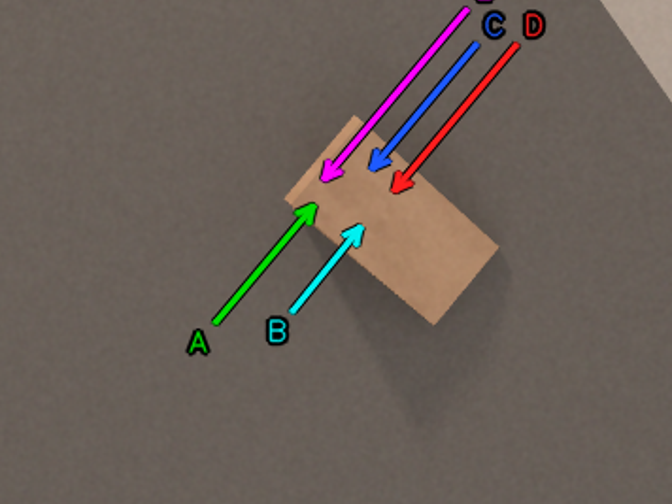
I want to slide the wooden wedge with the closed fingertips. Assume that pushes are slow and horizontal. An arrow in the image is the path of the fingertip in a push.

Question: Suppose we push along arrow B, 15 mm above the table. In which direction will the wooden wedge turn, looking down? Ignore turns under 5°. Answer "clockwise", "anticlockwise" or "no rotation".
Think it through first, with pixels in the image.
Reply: The push goes from (292, 311) to (359, 228).
In the image, it goes mostly up.
The center of mass is at (377, 210).
The push's line passes through the center of mass.
Pushing up, through the center of mass, slides it with almost no turn.
Answer: no rotation
